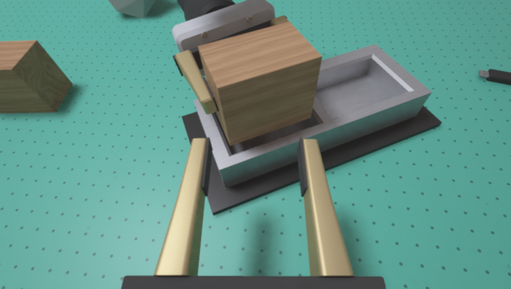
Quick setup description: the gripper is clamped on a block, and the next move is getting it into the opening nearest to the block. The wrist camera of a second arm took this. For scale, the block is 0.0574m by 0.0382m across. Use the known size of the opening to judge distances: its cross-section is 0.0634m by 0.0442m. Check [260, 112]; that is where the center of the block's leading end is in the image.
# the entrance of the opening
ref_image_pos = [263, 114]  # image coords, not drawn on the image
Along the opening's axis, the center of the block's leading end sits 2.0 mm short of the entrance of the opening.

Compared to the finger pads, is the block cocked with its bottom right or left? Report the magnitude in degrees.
Left, 5 degrees

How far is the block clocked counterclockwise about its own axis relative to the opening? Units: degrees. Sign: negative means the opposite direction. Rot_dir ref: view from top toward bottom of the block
0

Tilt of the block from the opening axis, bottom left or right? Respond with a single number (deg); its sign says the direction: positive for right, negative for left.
0

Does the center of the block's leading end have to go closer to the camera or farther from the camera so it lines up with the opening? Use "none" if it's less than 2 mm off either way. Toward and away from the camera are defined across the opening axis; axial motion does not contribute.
none

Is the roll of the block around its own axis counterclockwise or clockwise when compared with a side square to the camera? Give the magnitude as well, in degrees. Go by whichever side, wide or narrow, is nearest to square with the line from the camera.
Counterclockwise, 20 degrees
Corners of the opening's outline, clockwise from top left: [211, 106], [290, 81], [319, 121], [231, 153]
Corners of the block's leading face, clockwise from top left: [213, 106], [285, 83], [310, 117], [230, 146]
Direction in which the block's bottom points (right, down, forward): [0.05, 0.57, 0.82]
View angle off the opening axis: 42 degrees
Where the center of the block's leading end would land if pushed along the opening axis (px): [260, 113]
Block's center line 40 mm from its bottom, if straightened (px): [258, 63]
